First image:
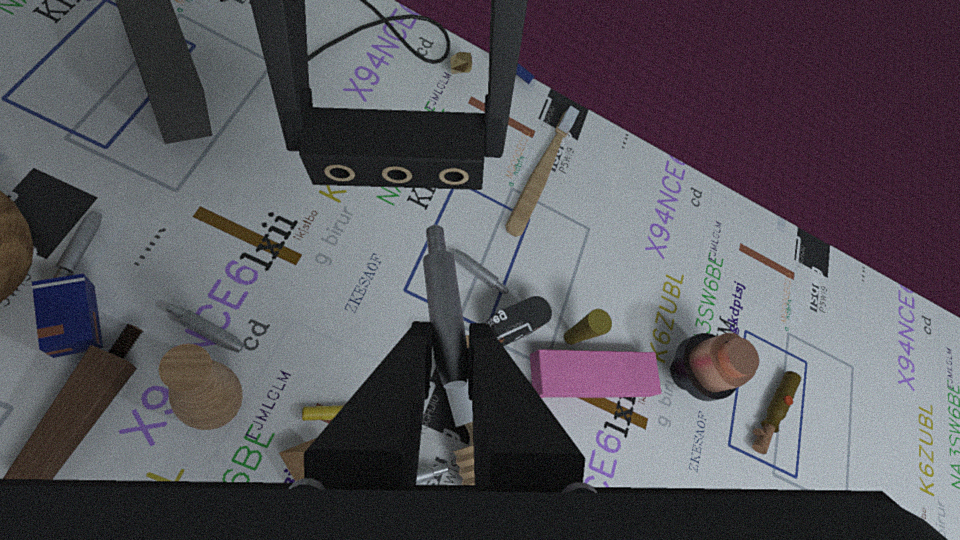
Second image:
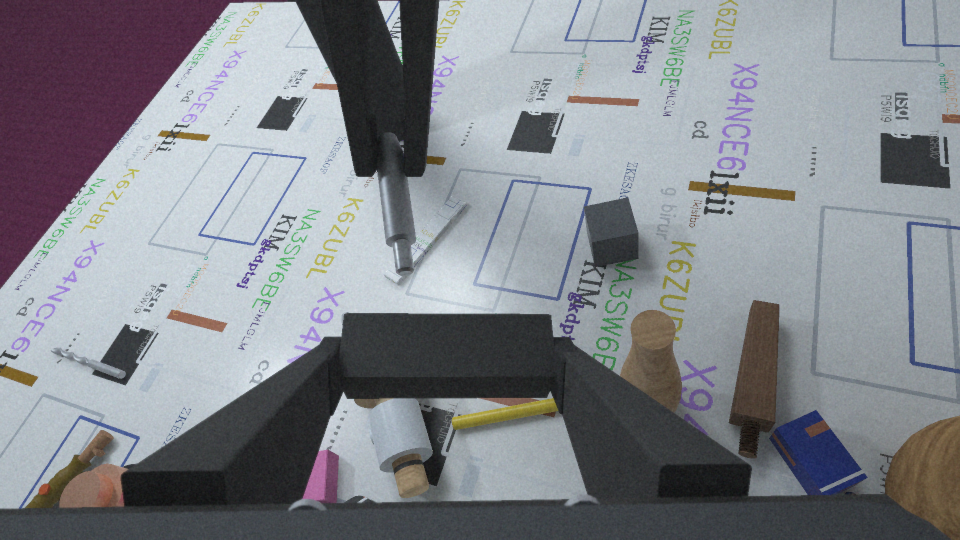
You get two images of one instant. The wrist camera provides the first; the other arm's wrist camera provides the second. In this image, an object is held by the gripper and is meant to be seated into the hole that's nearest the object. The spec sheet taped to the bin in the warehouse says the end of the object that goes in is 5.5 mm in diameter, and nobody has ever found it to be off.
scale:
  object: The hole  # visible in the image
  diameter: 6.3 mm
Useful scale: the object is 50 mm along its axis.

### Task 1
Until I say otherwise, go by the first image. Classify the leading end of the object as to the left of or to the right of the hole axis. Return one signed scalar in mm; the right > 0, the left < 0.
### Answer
-5.4
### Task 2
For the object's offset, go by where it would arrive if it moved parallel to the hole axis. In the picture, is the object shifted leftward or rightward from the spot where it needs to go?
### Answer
It's shifted leftward.
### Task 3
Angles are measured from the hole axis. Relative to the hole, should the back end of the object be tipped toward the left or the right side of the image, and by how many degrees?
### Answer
Toward the left side, 9 degrees
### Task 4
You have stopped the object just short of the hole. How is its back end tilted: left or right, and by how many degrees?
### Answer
Right, 9°
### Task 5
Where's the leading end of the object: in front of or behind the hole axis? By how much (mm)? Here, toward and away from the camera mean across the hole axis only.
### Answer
behind, 1.4 mm
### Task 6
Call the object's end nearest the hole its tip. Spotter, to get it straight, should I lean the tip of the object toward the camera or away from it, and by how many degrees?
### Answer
Toward the camera, 7°
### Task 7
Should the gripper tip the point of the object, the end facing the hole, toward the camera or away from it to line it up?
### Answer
Toward the camera
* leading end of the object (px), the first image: (434, 228)
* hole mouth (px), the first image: (453, 176)
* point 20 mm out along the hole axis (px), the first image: (451, 233)
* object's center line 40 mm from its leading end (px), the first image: (450, 350)
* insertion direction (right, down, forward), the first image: [0.01, -0.92, 0.39]
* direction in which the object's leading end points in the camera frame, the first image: [-0.15, -0.86, 0.48]
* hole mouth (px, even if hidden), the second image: (382, 325)
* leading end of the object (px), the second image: (405, 273)
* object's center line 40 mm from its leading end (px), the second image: (390, 162)
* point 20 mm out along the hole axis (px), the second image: (387, 265)
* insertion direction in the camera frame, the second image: [0.02, 0.86, -0.51]
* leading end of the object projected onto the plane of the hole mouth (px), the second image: (402, 327)
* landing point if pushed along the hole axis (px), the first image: (436, 178)
